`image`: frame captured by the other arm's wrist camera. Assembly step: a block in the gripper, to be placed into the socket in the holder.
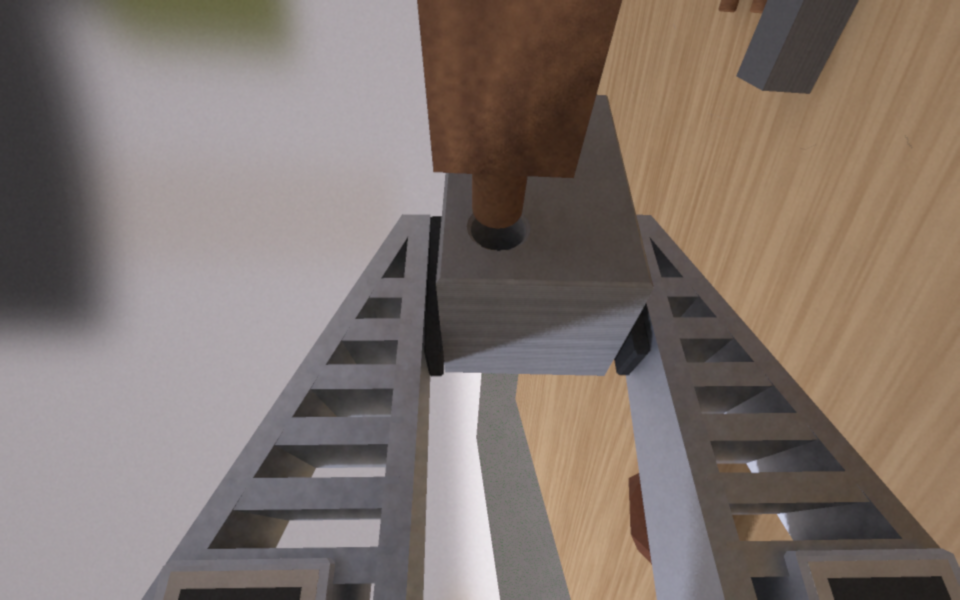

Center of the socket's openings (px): [498, 175]
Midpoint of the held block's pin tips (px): [498, 154]
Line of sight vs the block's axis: 47°
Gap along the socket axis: 3.8 mm
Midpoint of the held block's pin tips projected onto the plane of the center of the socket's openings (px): [497, 174]
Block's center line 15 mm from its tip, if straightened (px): [505, 48]
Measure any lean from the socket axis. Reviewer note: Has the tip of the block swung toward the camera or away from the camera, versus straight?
The tip has swung 5° away from the camera.
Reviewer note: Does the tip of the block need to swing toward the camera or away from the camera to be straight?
The tip needs to swing 5° toward the camera.
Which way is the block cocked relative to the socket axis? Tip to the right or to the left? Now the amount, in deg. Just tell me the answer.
0°
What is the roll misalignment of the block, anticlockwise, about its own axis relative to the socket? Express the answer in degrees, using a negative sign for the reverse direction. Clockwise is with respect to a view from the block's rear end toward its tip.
-1
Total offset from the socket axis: 0.1 mm
